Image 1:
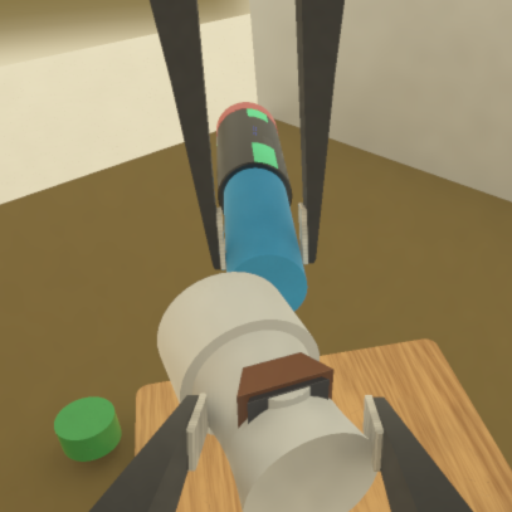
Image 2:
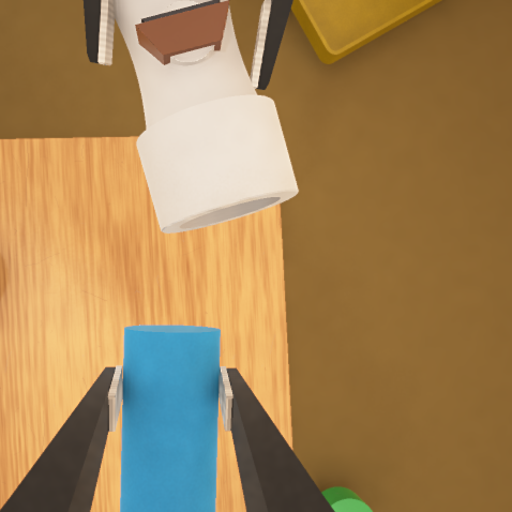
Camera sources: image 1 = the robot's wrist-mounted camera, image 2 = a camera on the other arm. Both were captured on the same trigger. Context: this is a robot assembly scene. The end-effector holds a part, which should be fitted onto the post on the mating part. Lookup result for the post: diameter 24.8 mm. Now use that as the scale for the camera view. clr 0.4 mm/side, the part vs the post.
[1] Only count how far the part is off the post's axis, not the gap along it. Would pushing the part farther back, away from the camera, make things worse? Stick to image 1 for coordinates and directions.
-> No
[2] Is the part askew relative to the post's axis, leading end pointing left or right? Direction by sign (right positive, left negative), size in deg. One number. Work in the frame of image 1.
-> -17
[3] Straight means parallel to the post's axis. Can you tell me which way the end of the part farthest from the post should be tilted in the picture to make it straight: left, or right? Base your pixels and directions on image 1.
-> Left
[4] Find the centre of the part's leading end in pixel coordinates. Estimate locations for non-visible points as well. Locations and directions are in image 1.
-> [223, 329]
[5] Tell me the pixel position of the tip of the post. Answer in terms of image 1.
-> [267, 289]
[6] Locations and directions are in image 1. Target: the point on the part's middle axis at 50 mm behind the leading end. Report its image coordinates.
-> [303, 470]
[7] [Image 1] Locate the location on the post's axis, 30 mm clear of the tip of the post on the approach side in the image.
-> [275, 351]
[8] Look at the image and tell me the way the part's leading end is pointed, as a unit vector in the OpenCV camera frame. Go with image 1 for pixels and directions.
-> [-0.43, -0.54, 0.72]
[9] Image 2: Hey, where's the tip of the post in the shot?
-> [172, 328]
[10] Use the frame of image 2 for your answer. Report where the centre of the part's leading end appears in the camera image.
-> [229, 213]
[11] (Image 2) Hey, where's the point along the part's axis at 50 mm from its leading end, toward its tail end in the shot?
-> [173, 11]
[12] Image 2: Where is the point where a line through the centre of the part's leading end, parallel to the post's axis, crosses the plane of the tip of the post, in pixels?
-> [226, 332]
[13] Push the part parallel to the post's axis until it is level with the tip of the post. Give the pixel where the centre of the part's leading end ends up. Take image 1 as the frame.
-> [222, 269]
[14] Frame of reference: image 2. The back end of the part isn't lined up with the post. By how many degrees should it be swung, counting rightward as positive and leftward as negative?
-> +17°
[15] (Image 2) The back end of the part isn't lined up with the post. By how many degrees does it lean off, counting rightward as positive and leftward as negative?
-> -17°
